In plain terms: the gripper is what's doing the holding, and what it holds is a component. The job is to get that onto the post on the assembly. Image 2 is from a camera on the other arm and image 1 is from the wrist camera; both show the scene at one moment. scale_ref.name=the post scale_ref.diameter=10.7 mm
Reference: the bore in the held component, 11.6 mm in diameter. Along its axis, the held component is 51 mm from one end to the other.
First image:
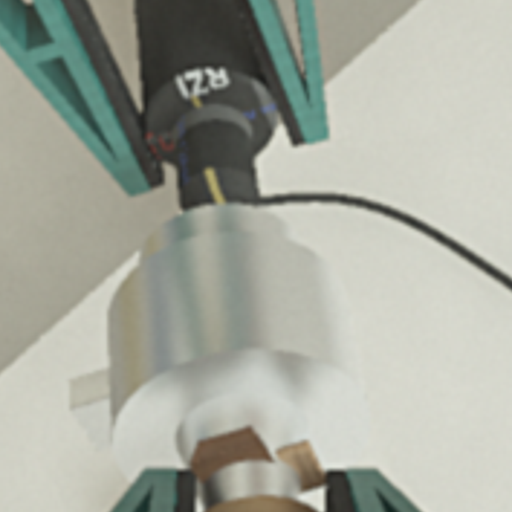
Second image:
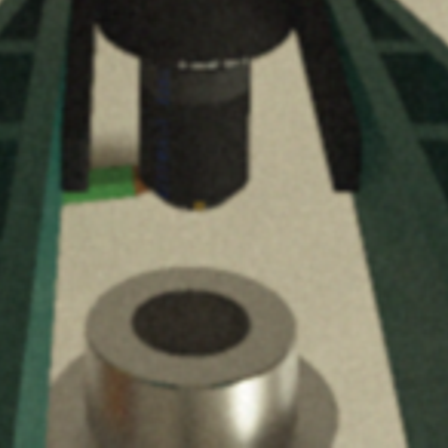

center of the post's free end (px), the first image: [220, 208]
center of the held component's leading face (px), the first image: [220, 263]
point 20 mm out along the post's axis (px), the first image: [234, 323]
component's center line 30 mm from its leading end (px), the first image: [245, 461]
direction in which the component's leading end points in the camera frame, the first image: [-0.09, -0.66, 0.75]
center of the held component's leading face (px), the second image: [191, 322]
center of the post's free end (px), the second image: [194, 193]
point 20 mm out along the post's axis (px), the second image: [193, 385]
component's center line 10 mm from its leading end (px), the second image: [191, 417]
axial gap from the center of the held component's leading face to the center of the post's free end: 11.9 mm
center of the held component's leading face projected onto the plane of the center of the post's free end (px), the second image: [191, 205]
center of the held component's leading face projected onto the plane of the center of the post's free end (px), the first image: [212, 197]
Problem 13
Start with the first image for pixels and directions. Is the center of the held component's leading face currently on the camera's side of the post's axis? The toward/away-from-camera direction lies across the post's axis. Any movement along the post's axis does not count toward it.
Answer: yes
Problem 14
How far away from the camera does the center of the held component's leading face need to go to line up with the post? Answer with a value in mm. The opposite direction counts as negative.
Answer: 2.1
